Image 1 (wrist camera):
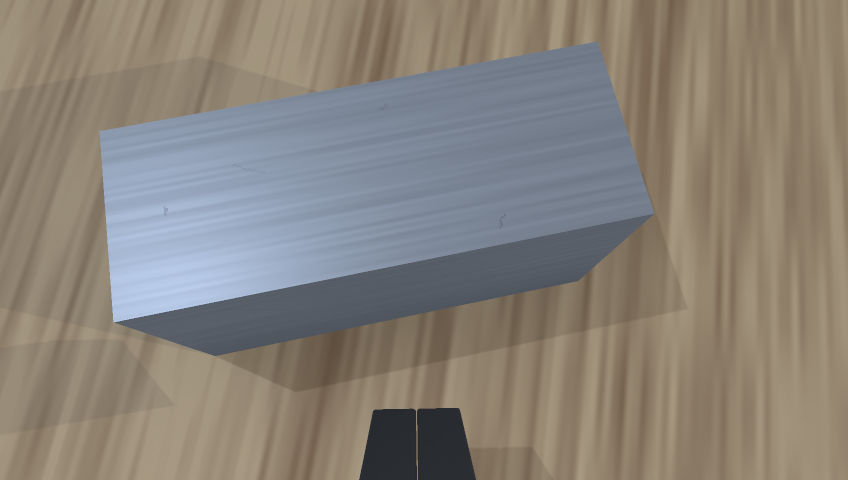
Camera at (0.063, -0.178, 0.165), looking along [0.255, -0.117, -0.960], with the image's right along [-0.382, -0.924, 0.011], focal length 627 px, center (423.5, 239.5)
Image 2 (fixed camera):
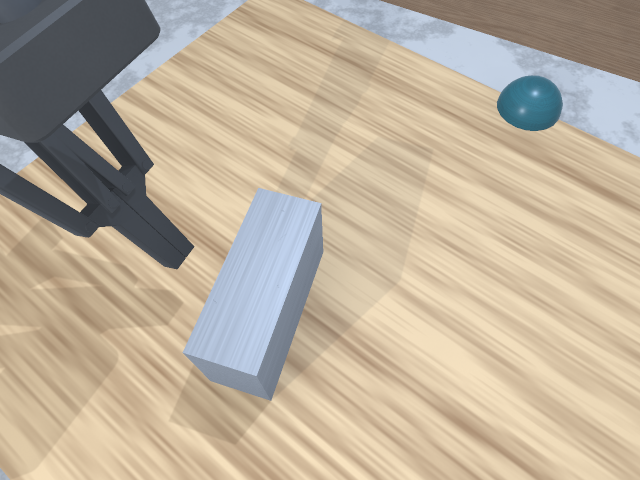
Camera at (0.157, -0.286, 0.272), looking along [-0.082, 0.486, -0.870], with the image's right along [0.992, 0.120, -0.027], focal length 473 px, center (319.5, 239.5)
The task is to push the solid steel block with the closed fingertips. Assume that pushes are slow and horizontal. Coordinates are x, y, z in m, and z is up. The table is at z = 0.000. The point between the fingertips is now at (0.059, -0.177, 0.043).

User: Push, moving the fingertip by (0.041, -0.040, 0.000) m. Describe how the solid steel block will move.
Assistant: It slides, and turns counterclockwise by about 25° (seen from above).

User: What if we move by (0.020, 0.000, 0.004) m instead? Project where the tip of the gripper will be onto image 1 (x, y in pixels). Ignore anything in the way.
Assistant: (377, 341)
